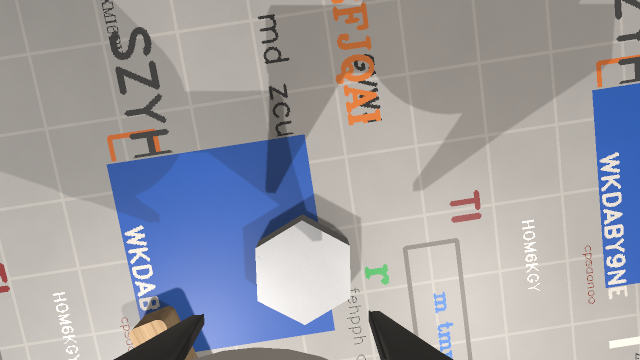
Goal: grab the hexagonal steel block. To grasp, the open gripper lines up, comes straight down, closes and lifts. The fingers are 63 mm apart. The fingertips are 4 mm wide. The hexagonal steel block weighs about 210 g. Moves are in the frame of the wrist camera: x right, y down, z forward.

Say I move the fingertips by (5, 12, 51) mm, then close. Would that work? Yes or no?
No
